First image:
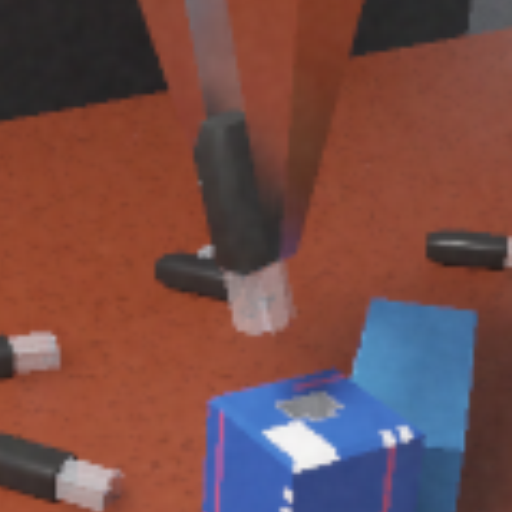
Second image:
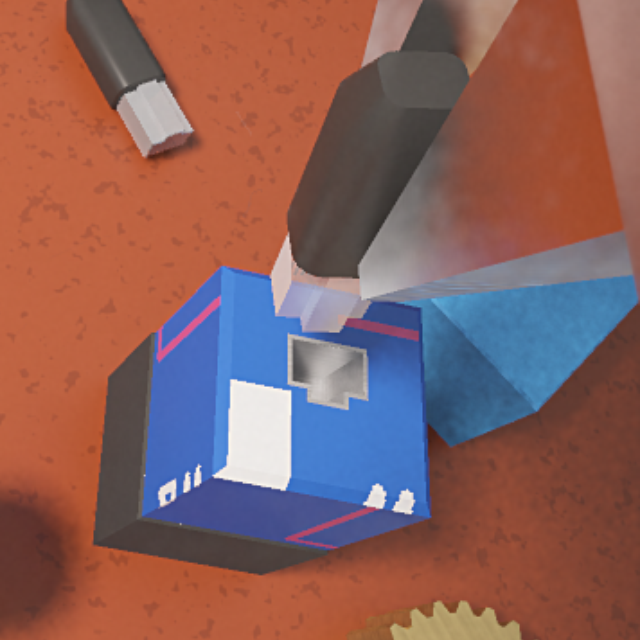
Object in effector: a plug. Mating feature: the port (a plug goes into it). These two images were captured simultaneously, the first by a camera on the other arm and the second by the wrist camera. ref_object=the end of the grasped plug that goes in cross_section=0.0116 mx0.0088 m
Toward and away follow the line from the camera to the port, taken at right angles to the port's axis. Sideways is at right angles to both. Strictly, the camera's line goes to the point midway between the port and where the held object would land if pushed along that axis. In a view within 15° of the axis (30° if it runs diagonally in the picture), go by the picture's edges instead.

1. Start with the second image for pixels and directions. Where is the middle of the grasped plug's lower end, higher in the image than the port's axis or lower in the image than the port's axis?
Higher

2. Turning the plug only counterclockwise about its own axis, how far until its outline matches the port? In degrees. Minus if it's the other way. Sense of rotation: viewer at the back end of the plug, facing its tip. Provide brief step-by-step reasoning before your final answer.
Across its tip, its midline runs from x=272, y=296 to x=356, y=298
Matched to the port, that would run from x=272, y=292 to x=357, y=301
So it's rolled about 6° counterclockwise
Answer: -6

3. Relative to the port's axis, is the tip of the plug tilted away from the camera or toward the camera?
Away

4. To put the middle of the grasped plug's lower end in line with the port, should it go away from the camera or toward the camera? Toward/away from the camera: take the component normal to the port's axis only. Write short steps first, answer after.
The second image: tip at x=314, y=297, port at x=327, y=367
The first image: tip at x=265, y=322, port at x=309, y=406
Let g be the gap along the axis, d the offset away from the second image's camera, and s the offset downward in the second image
s ≈ -9.2 mm
In the second image it looks 4.1 mm out along the axis: 0.55 g + 0.84 d + 0.04 s = 4.1
In the first image it looks 17.0 mm out along the axis: 0.88 g + 0.46 d - 0.09 s = 17.0
Solving: g = 23.7 mm, d = -10.2 mm
Answer: Away
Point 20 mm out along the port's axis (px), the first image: x=316, y=326
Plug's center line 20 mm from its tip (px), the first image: x=248, y=237
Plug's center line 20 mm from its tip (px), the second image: x=354, y=218
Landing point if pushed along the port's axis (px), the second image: x=246, y=350
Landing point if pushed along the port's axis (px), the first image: x=258, y=419

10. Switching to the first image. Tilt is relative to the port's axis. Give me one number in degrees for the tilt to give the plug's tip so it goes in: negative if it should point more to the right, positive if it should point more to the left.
+13°

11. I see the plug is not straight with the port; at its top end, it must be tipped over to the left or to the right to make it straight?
It must be tipped to the right.

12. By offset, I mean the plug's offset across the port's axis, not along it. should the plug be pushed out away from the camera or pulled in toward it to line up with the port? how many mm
pushed out away from the camera, 8.0 mm

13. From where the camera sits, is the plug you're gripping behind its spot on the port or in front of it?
In front
